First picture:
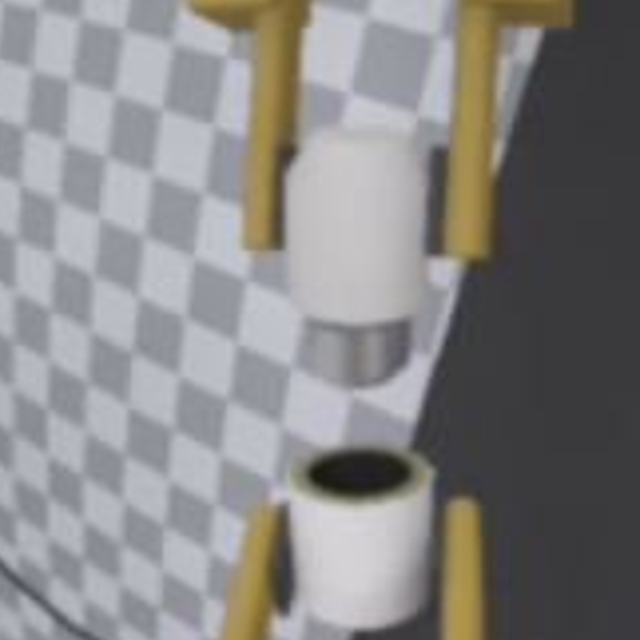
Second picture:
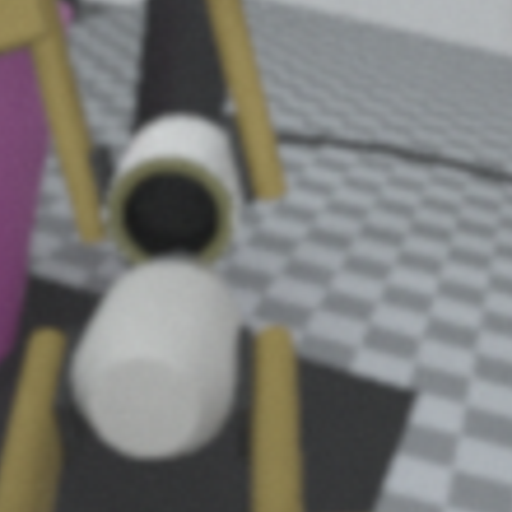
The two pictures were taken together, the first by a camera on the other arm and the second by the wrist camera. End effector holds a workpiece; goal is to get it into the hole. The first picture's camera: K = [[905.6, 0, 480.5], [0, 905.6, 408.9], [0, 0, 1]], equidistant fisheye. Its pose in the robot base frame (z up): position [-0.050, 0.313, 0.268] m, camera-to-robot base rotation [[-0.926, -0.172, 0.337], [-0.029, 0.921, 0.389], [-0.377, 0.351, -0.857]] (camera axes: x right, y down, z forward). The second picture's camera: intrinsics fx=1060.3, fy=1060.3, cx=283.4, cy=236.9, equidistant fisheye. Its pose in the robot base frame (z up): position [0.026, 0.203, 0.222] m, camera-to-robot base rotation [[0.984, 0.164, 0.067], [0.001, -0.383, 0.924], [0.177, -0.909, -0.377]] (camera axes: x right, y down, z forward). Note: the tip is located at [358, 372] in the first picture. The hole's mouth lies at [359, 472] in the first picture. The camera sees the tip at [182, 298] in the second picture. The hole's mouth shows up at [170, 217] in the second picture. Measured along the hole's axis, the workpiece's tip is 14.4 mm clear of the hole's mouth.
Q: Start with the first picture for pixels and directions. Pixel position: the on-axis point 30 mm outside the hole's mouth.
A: [356, 301]
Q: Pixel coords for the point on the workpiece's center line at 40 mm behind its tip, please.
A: [359, 143]
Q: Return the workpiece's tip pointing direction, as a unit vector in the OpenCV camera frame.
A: [-0.05, 0.88, 0.47]
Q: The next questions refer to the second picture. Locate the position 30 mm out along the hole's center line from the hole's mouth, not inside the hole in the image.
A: [151, 288]
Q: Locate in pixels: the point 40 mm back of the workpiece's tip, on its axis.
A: [145, 403]
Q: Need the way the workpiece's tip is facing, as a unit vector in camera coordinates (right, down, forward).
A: [0.04, -0.31, 0.95]
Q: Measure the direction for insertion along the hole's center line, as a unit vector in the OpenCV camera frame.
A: [0.00, -0.39, 0.92]
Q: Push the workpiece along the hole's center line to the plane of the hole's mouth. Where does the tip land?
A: [189, 264]
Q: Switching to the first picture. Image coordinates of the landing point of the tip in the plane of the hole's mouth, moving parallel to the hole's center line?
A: [360, 447]
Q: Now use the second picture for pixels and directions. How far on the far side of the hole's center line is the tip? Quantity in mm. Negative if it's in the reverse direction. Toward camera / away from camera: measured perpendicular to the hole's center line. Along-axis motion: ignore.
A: 8
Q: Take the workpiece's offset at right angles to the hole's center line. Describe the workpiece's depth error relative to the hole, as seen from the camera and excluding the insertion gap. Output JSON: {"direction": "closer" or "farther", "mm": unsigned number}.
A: {"direction": "farther", "mm": 8}
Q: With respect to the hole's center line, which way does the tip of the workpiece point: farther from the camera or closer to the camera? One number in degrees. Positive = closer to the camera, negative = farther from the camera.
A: -4
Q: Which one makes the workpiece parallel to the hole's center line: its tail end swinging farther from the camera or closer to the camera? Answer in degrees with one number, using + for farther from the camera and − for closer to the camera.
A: 4
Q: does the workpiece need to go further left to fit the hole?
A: yes
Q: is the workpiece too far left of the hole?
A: no
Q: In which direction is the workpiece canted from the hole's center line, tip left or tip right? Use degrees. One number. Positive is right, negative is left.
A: 3
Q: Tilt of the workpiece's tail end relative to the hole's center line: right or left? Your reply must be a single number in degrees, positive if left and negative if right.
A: 3
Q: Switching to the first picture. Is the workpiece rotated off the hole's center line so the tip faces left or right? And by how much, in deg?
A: left, 1°
